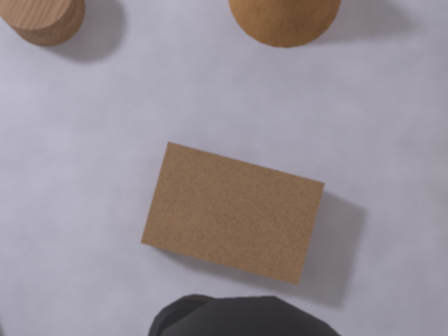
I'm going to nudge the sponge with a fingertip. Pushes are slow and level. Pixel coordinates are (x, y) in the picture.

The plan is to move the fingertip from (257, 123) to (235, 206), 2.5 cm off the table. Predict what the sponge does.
It slides along with almost no turn.
